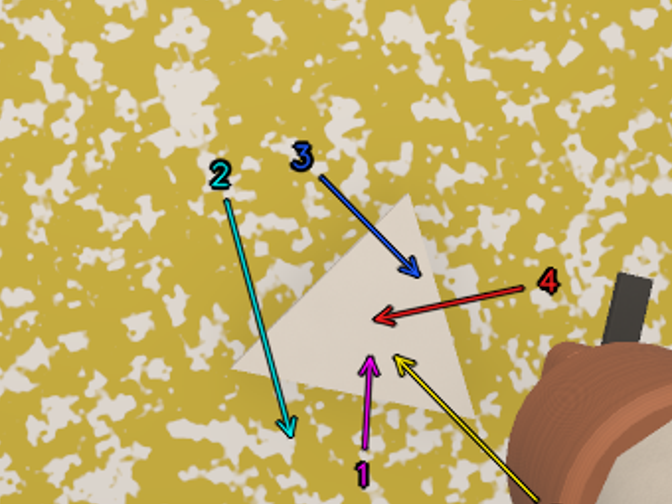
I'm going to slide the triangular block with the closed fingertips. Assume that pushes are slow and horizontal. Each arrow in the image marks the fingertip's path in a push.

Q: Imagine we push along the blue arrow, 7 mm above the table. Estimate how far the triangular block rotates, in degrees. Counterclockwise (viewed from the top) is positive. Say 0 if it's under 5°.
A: -31
